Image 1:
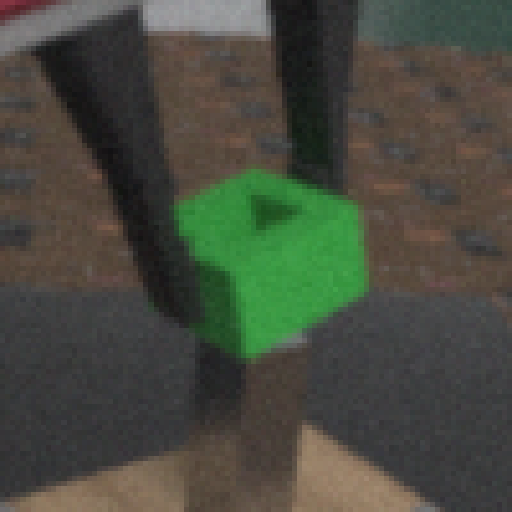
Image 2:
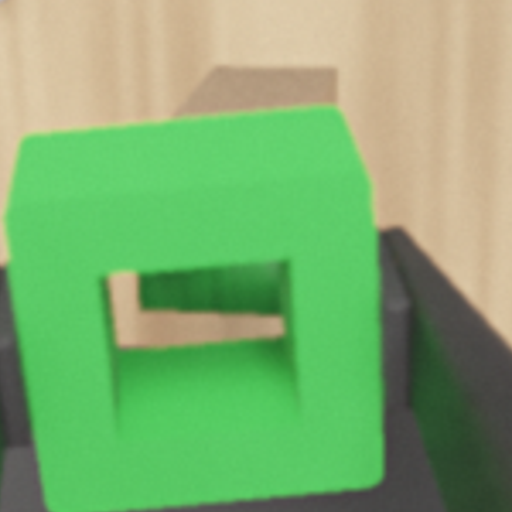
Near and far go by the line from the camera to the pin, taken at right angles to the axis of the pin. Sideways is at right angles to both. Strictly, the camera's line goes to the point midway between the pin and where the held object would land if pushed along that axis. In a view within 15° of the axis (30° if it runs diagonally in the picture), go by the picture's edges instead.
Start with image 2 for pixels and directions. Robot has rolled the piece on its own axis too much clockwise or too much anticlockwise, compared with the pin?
anticlockwise

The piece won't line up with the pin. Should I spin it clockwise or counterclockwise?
Spin it 2° clockwise.

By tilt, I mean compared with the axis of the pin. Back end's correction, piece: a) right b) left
b

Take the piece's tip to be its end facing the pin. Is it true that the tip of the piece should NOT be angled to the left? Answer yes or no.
yes

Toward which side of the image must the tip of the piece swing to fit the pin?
Right
